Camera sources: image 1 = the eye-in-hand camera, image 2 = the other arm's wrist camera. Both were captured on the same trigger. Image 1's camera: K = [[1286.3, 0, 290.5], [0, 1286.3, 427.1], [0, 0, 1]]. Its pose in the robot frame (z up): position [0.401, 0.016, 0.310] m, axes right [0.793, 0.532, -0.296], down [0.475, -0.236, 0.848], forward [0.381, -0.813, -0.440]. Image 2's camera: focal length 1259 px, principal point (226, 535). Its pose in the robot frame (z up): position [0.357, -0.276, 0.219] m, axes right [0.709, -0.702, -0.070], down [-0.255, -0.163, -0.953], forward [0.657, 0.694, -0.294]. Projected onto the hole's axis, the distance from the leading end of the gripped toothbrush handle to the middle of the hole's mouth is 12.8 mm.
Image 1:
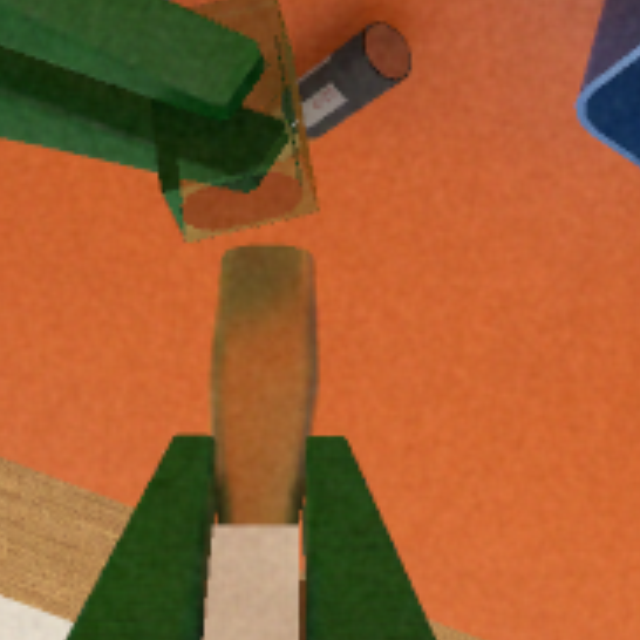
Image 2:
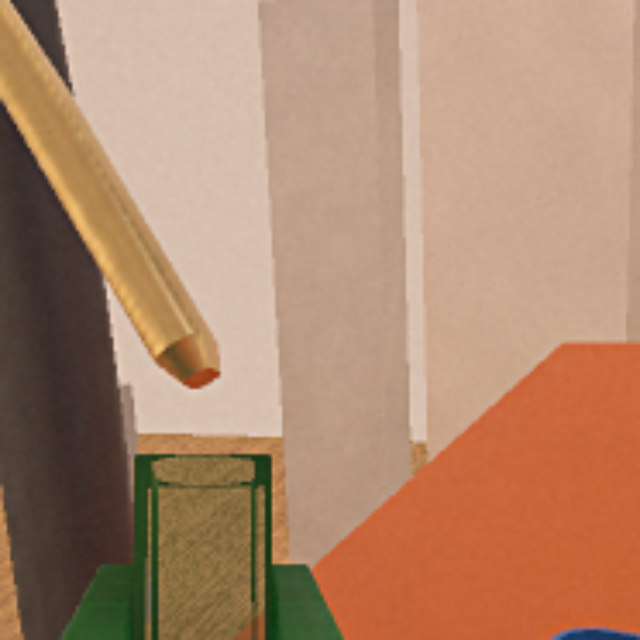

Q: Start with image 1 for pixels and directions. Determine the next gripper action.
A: Swing the gripped toothbrush handle's rear end 5° right and 30° away from the camera, pivoting on its leading end. Roll it 15° counterclockwise, as seen from its rear end. Move the gripped toothbrush handle 3.2 mm left. Then guide it straight in.
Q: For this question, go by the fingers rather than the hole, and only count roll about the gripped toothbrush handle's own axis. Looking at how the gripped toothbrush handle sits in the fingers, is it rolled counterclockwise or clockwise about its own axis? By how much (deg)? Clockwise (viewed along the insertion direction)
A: 0°
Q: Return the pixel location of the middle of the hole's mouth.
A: (242, 202)
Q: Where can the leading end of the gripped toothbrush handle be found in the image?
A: (268, 256)
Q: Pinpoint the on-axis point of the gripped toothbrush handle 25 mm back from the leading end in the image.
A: (265, 325)
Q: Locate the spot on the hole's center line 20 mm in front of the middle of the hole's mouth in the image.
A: (254, 296)
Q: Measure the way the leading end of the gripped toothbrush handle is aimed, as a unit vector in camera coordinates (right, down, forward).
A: [0.00, -0.54, 0.84]
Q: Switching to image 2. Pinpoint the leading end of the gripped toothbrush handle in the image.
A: (202, 378)
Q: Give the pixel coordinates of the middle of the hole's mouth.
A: (204, 471)
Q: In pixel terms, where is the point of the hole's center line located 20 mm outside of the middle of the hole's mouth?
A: (204, 317)
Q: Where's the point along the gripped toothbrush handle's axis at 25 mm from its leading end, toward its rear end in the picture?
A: (108, 218)
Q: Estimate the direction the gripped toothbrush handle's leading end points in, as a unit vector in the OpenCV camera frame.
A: [0.50, 0.86, -0.10]
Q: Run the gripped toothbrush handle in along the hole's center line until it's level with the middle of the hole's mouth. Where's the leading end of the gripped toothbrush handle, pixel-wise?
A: (202, 475)
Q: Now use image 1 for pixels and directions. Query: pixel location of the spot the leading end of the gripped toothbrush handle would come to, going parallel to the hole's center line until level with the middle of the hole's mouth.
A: (259, 197)
